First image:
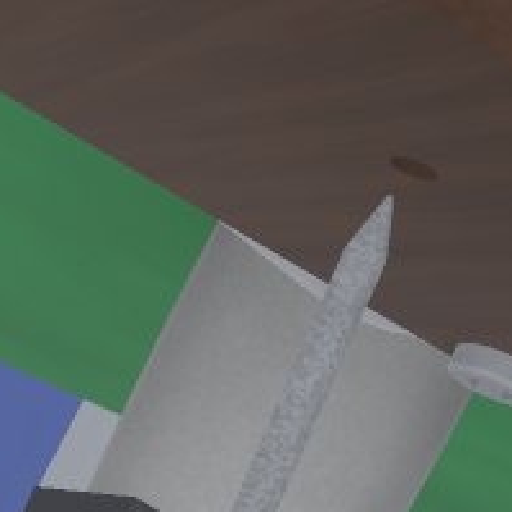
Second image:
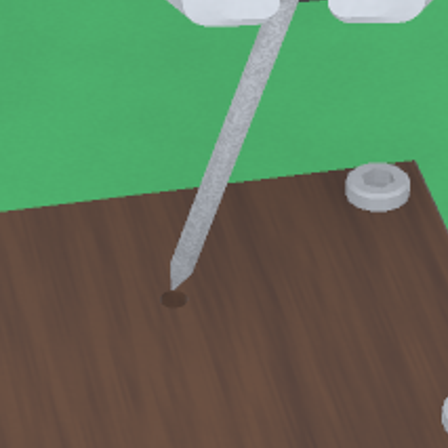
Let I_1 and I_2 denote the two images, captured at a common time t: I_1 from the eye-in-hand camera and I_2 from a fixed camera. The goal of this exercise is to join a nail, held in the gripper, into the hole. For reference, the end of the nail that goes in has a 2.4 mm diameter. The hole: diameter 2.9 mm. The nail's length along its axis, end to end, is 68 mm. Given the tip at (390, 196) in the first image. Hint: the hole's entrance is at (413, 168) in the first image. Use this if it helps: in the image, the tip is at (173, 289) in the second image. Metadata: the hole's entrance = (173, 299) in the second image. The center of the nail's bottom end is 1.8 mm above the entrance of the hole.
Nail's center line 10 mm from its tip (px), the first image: (319, 360)
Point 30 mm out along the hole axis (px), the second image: (171, 49)
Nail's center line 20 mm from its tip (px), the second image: (223, 159)
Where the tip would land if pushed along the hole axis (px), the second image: (173, 303)
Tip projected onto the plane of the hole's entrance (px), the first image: (405, 167)
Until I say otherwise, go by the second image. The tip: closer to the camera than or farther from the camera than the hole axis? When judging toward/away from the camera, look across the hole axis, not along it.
Closer
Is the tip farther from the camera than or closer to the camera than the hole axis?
Closer
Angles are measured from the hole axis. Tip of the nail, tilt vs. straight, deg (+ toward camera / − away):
-13°
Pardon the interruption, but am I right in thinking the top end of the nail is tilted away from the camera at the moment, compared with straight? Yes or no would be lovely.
No
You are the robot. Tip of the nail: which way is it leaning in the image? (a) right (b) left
b
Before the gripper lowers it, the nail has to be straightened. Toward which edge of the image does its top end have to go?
Left
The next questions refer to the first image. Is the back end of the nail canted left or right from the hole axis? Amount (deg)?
4° right
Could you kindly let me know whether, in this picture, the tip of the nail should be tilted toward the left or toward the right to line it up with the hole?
The tip should be tilted toward the right.
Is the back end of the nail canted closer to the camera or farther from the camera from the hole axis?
Farther
